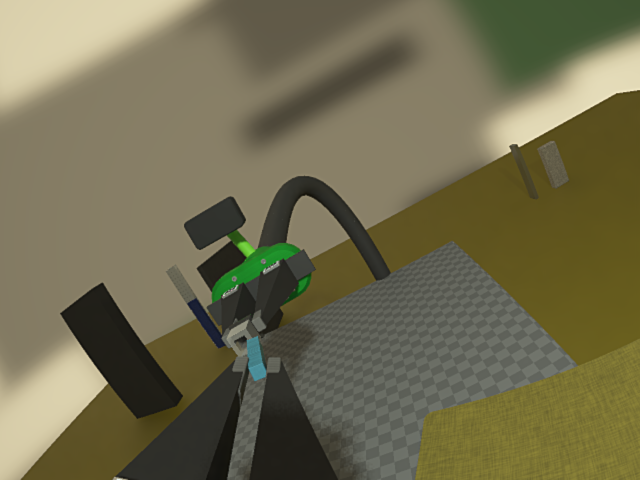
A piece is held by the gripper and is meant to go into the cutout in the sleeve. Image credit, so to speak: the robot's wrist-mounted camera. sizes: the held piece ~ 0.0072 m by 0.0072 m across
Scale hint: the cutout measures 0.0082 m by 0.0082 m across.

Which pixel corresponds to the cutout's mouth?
(242, 343)
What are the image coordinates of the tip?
(254, 343)
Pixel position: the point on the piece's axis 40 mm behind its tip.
(257, 365)
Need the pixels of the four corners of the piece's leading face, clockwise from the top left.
(246, 340), (257, 335), (262, 346), (251, 350)
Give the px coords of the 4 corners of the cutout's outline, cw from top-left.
(233, 341), (244, 335), (251, 345), (240, 351)
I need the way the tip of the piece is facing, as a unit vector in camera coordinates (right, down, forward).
[-0.21, 0.01, 0.98]
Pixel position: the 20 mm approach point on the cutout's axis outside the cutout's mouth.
(237, 357)
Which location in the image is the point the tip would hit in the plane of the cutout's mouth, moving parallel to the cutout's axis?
(255, 340)
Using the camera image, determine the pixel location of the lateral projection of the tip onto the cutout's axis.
(241, 346)
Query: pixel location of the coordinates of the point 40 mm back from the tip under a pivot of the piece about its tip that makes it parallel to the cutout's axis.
(246, 374)
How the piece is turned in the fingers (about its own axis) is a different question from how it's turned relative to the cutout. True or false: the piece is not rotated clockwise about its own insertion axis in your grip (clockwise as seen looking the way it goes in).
True
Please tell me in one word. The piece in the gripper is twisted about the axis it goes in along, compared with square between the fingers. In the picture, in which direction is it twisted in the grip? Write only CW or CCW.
CCW
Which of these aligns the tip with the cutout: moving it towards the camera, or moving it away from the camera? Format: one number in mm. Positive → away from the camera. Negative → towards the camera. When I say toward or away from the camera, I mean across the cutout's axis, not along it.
4.9
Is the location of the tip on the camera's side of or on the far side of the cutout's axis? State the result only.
Camera's side
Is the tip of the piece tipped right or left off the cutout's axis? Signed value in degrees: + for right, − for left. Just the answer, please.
-5.6
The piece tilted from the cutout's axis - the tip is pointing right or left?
Left
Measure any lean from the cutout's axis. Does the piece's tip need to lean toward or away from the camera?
It needs to lean toward the camera.
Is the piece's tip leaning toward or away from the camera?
It's leaning away from the camera.
